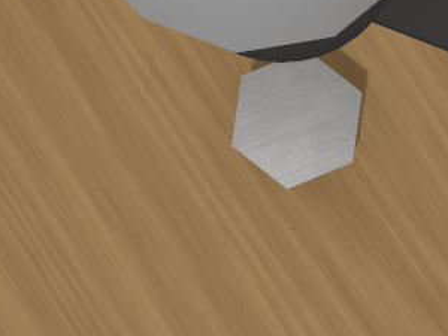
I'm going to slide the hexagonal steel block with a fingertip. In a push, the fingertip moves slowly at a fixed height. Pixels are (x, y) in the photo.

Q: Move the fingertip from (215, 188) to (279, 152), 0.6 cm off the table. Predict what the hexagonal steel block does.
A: It slides, and turns counterclockwise by about 15° (seen from above).

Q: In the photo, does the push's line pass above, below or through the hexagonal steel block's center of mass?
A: Below it

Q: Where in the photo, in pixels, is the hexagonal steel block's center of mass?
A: (298, 119)

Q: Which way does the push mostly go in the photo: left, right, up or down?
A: right
